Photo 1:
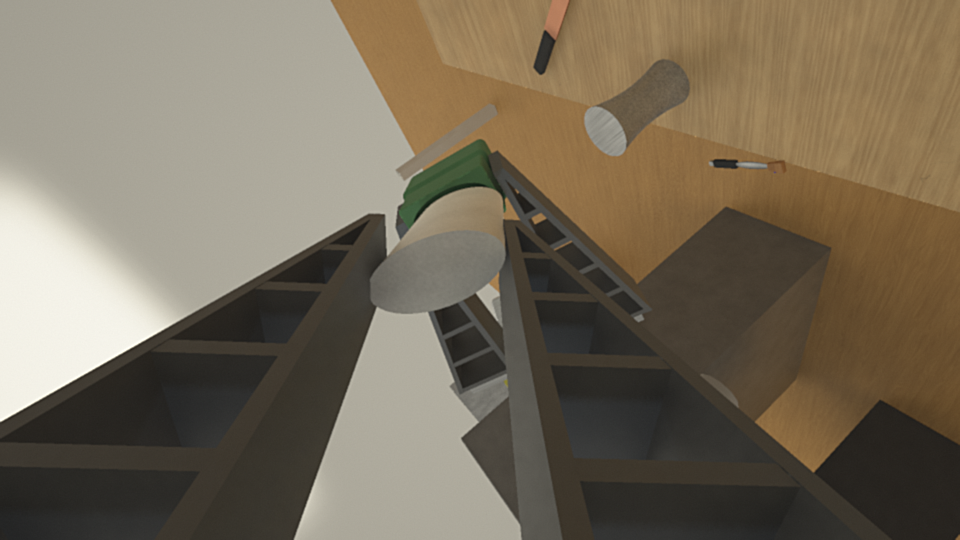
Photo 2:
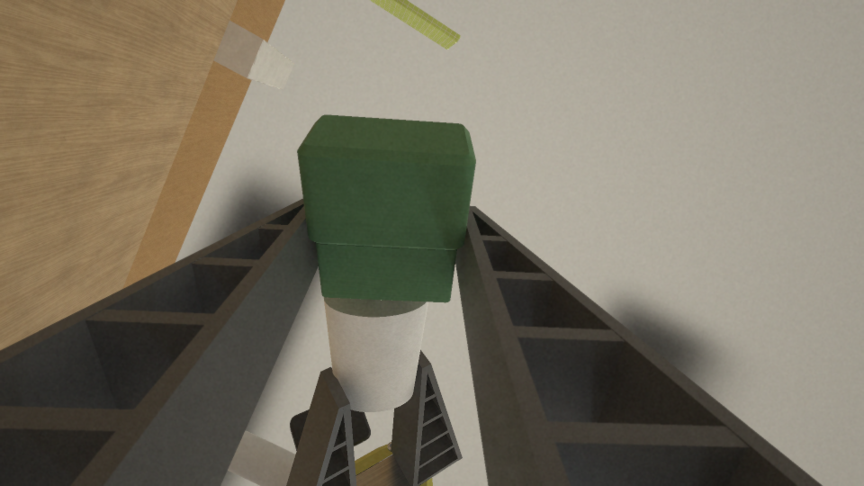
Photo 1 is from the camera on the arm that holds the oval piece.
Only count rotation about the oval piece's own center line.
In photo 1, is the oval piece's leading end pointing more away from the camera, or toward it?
away
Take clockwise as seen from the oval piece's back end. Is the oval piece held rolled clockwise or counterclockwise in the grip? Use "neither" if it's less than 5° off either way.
counterclockwise
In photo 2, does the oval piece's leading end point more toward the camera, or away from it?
toward
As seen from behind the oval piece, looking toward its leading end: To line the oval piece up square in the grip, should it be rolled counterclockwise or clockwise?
clockwise
